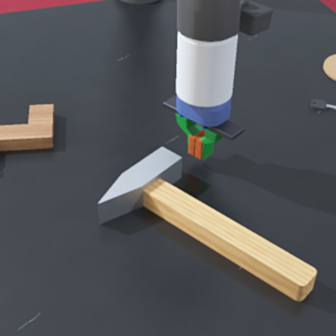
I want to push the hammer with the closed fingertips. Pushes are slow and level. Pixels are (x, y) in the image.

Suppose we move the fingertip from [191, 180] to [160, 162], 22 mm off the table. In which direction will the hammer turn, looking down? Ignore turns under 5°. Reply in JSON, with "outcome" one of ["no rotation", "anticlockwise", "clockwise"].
{"outcome": "anticlockwise"}
